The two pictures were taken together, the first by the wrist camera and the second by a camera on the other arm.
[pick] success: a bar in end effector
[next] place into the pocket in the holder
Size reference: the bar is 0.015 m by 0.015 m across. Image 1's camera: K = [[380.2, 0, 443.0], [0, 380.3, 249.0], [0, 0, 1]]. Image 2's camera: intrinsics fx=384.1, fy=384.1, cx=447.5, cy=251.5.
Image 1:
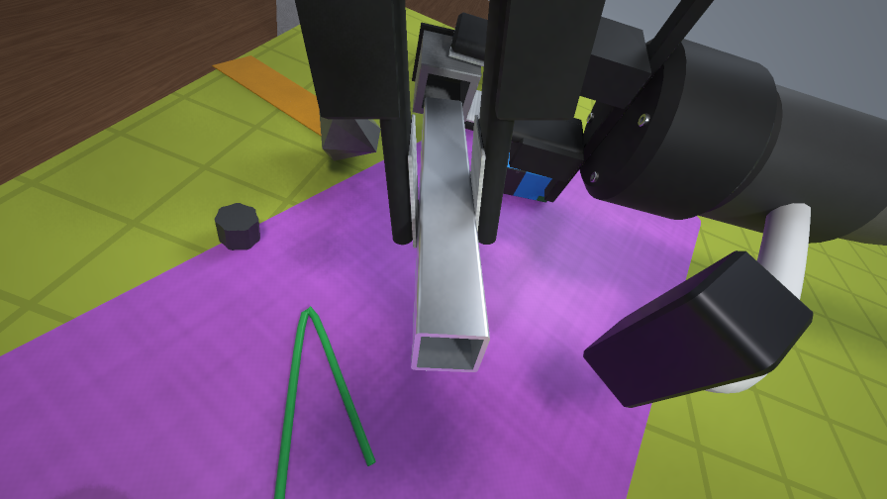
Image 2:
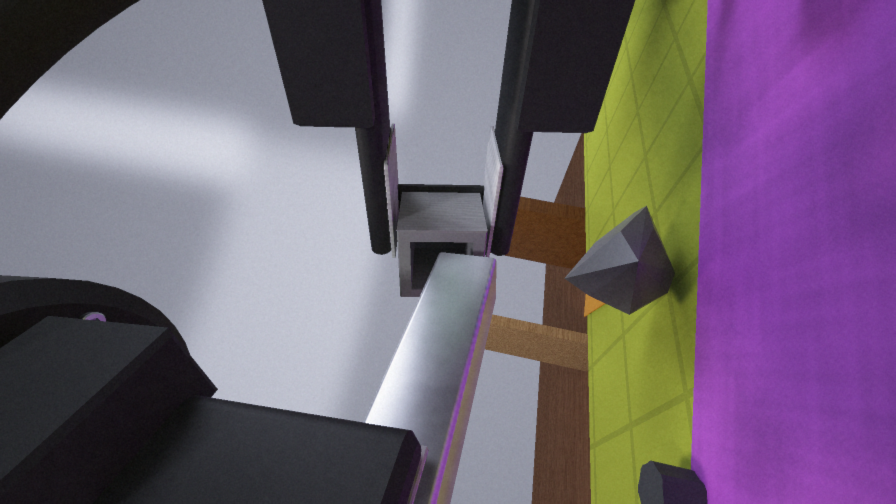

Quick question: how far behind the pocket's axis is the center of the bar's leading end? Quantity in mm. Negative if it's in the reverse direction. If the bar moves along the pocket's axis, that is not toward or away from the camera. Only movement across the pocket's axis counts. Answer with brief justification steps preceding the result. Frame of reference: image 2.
Image 2: tip at [467, 277], pocket at [441, 267]
Image 1: tip at [441, 116], pocket at [445, 95]
Let g be the gap along the axis, d the offset away from image 2's camera, and s the offset to the right in image 2
s ≈ 6.8 mm
In image 2 it looks 3.0 mm out along the axis: 0.63 g + 0.78 d - 0.04 s = 3.0
In image 1 it looks -1.2 mm across the axis (right is positive): -1.0 d - 0.09 s = -1.2
Solving: g = 4.5 mm, d = 0.6 mm
=> 0.6
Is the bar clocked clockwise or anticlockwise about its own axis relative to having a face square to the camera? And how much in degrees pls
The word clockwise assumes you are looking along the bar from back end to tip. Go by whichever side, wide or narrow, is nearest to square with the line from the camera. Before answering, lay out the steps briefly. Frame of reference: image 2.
Across its tip, its midline runs from [440, 274] to [496, 281]
Square to the camera, that would run from [440, 268] to [495, 286]
So it's rolled about 15° anticlockwise
=> anticlockwise, 15°
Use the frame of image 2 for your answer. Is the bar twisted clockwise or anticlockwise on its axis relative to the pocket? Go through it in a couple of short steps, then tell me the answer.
Across its tip, its midline runs from [440, 274] to [496, 281]
Matched to the pocket, that would run from [440, 272] to [496, 283]
So it's rolled about 5° anticlockwise
=> anticlockwise
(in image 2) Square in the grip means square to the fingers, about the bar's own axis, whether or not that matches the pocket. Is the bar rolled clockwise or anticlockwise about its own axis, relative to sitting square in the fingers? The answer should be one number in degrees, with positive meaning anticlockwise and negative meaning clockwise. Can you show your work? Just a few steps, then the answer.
Across its tip, its midline runs from [440, 274] to [496, 281]
Square in the fingers, that would run from [440, 276] to [496, 278]
So it's rolled about 6° clockwise
=> -6
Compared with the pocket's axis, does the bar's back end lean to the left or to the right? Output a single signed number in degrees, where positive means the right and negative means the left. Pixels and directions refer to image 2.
-16
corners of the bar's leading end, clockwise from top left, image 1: [424, 96], [462, 101], [456, 135], [421, 131]
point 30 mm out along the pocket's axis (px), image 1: [443, 151]
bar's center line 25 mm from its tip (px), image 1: [442, 148]
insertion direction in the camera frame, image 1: [0.02, -0.87, 0.49]
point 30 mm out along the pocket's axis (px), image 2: [443, 356]
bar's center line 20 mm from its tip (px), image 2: [449, 335]
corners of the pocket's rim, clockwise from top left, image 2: [410, 241], [473, 242], [469, 289], [411, 289]
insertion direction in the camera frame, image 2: [-0.03, -0.60, 0.80]
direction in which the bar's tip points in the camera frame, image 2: [0.25, -0.58, 0.77]
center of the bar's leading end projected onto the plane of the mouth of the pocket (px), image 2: [466, 266]
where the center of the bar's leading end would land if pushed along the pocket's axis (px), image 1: [441, 109]
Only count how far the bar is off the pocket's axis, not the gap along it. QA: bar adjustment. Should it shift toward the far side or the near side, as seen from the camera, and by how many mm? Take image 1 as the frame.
Near side, 6.8 mm
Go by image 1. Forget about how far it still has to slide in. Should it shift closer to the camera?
Yes
